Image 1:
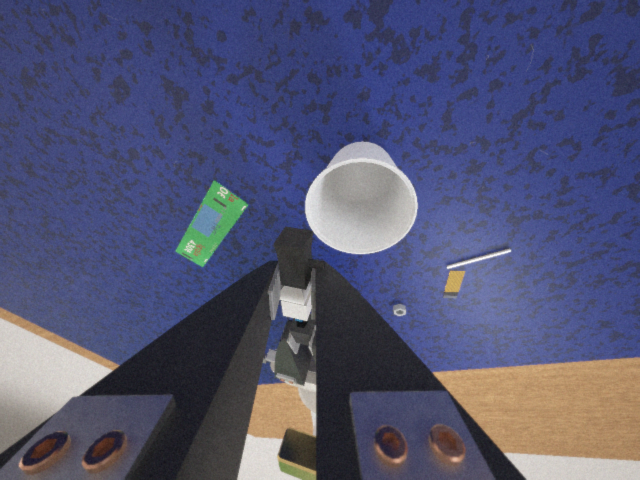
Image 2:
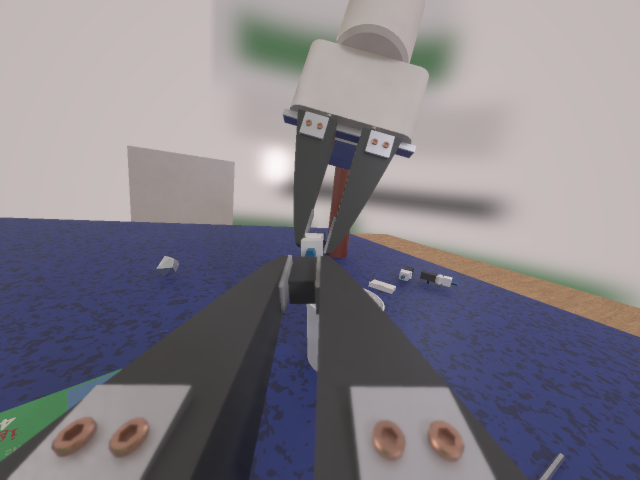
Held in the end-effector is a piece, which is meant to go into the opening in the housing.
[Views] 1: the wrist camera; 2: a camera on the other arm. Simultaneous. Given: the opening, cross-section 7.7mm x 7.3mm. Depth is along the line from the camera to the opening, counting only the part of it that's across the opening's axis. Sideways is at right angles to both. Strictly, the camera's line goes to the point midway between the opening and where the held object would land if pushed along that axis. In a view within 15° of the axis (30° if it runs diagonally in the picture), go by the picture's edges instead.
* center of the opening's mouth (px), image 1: (301, 322)
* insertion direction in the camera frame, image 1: [0.10, 0.65, 0.75]
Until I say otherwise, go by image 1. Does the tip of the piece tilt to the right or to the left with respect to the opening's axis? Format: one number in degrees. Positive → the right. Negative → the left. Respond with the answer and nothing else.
-11
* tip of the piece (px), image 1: (300, 317)
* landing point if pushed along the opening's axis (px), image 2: (308, 264)
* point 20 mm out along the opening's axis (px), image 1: (296, 308)
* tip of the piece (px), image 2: (309, 255)
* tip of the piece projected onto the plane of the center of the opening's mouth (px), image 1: (303, 324)
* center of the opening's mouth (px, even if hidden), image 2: (306, 266)
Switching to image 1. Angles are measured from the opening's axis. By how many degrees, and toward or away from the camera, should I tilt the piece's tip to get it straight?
9 degrees, away from the camera.
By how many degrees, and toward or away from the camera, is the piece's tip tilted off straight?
9 degrees, toward the camera.
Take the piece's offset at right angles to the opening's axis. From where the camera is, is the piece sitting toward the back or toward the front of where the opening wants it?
front
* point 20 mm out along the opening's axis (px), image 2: (308, 251)
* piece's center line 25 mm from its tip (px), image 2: (313, 247)
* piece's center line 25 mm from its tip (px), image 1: (297, 287)
